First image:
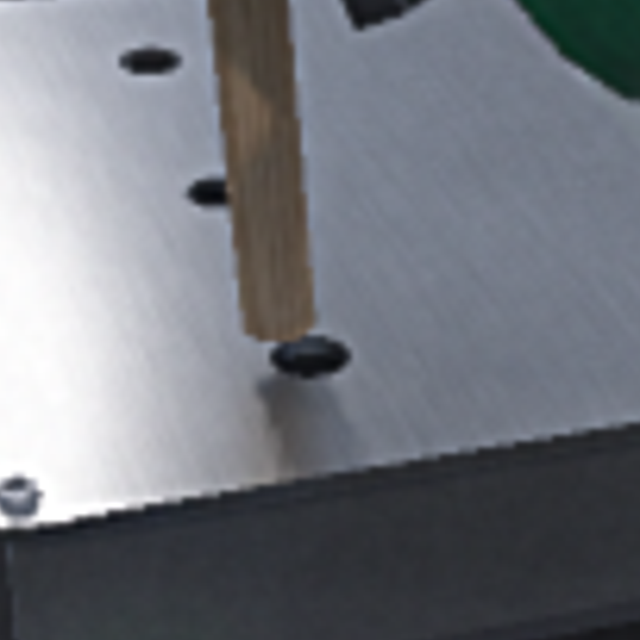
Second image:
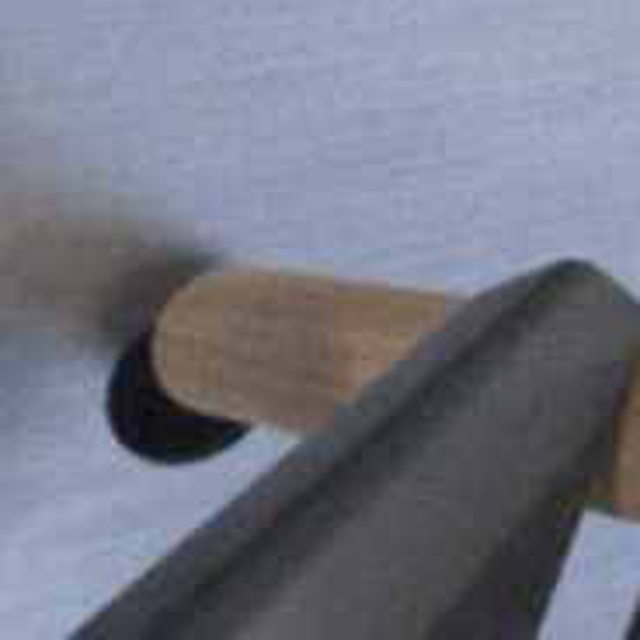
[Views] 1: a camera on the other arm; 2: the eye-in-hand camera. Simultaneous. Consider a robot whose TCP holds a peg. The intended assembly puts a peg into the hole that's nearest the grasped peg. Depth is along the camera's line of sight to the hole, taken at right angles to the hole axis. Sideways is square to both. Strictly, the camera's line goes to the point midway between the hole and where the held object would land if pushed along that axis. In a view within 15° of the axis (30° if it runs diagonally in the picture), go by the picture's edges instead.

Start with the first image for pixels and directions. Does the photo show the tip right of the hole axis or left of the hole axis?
Left

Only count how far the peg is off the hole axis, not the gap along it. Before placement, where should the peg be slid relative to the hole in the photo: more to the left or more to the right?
It should be slid more to the right.

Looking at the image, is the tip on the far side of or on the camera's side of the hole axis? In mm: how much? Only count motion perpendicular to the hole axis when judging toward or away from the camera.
Camera's side, 0.2 mm

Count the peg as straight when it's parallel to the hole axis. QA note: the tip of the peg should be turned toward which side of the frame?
Left

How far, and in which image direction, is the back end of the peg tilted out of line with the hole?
3° to the left
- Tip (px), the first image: (279,323)
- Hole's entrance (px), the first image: (310,356)
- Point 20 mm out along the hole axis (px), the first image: (308,214)
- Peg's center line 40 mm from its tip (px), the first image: (250,18)
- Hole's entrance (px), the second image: (193,386)
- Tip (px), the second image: (233,337)
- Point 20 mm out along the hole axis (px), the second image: (321,439)
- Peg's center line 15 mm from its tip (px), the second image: (336,358)
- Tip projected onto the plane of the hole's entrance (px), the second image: (203,327)
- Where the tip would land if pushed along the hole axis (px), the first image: (280,357)
